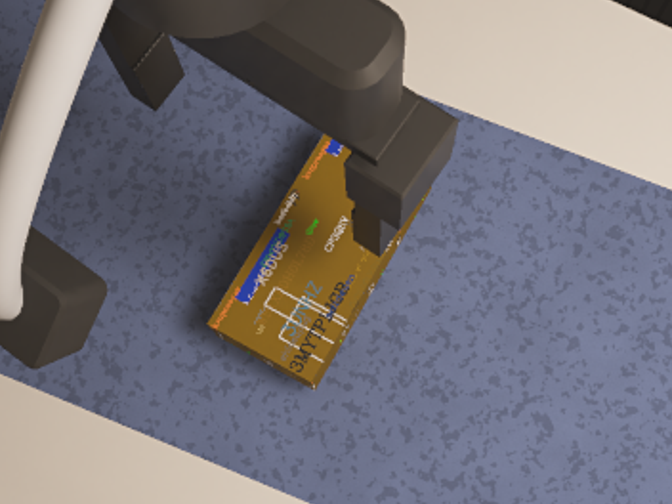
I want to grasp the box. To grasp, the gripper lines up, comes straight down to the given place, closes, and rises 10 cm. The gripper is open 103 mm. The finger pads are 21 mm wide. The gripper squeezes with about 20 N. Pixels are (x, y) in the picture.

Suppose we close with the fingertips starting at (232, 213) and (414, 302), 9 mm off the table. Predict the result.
It's held firmly, and lifts cleanly.
